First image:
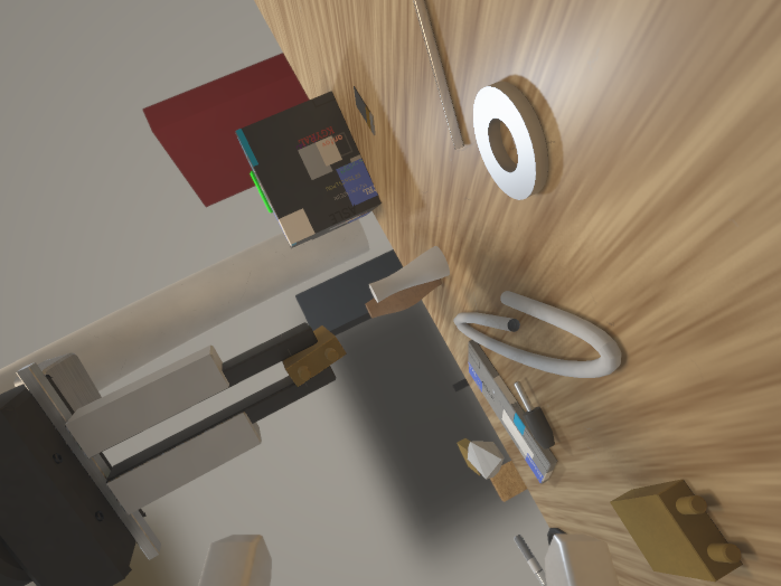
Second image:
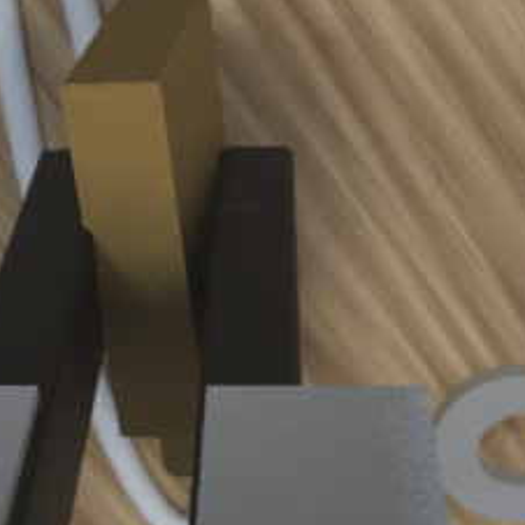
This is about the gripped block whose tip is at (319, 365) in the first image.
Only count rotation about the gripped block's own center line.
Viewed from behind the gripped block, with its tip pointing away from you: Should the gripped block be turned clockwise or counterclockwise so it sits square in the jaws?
counterclockwise
